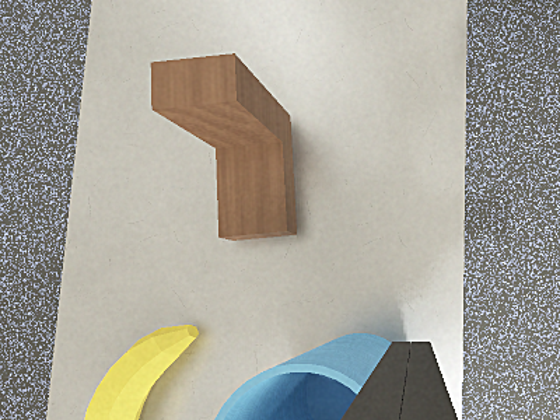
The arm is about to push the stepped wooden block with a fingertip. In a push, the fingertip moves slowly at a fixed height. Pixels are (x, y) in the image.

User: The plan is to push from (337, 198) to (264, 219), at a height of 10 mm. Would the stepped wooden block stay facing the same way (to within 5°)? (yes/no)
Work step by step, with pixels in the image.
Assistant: In the image, it goes mostly left.
The center of mass is at (241, 142). Projected to the push's height, it's at (253, 151).
The push's line passes below the center of mass.
Pushing left, below the center of mass, turns it clockwise.
Answer: no
